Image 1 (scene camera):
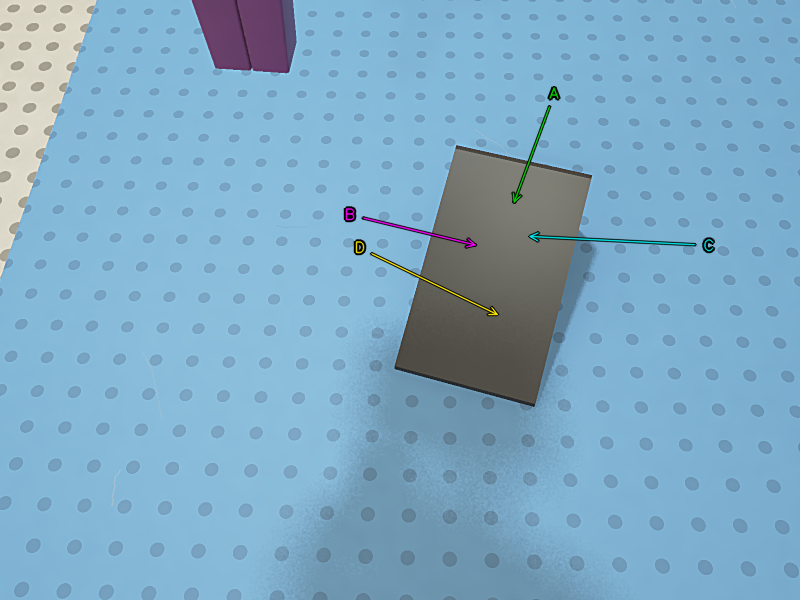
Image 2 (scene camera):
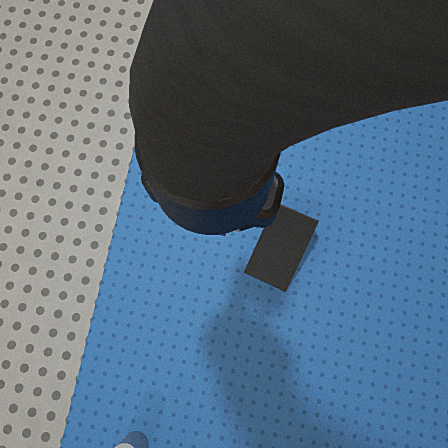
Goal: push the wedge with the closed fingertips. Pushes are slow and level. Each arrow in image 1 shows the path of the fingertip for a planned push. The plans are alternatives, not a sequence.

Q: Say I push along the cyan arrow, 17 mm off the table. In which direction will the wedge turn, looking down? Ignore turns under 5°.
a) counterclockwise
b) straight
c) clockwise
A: a

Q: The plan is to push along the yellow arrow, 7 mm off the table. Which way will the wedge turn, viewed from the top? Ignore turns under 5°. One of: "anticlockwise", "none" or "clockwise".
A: anticlockwise
